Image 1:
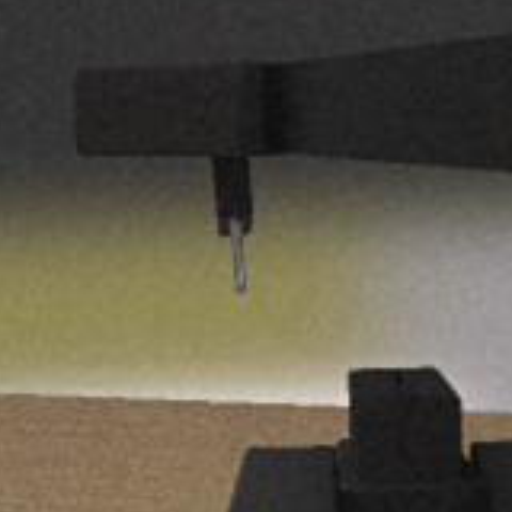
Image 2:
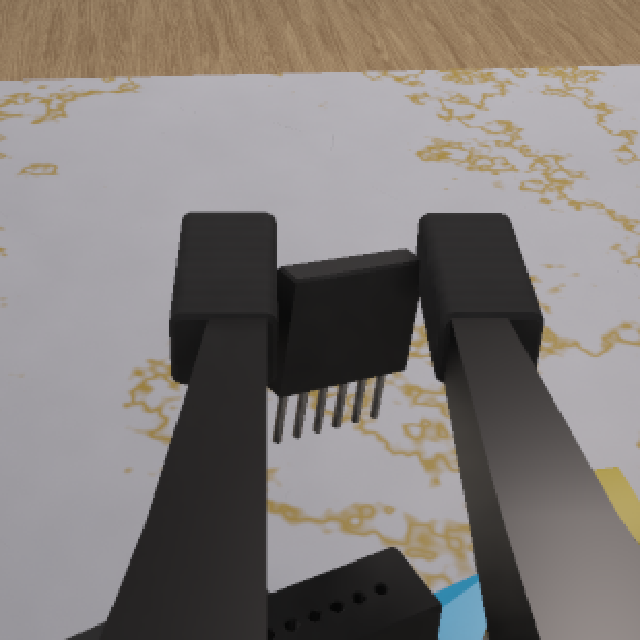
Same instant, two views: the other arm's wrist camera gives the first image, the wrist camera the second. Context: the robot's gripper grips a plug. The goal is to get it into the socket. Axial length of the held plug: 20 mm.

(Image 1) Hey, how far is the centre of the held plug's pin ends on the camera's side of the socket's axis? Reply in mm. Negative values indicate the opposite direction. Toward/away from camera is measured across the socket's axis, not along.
-7.9
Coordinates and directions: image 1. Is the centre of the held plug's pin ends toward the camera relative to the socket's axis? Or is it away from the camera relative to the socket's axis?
Away
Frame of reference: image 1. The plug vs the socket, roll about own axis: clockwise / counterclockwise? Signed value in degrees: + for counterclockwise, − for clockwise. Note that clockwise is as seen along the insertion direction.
+4
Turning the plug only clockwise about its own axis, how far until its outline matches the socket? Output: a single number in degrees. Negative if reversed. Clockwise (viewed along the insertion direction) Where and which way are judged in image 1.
+4
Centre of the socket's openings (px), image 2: [325, 610]
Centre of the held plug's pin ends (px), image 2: [326, 428]
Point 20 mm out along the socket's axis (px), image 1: [392, 168]
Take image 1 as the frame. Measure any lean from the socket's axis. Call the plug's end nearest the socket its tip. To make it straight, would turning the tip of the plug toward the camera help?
No
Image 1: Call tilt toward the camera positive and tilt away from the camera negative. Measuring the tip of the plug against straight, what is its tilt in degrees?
+7°
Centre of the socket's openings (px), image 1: [399, 380]
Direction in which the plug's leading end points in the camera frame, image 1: [0.10, 0.99, -0.14]
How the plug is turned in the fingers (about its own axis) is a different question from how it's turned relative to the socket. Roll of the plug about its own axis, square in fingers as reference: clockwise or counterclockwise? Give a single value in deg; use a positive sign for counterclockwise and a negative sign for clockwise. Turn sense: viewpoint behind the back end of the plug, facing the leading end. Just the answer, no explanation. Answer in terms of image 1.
+31
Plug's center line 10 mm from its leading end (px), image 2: [340, 346]
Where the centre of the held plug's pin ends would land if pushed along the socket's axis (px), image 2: [321, 489]
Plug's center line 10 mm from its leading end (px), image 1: [231, 190]
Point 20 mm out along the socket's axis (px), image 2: [340, 452]
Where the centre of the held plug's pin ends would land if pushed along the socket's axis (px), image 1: [243, 375]
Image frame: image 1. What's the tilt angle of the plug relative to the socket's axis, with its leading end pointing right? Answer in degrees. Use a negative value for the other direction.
+4
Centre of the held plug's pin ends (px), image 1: [241, 289]
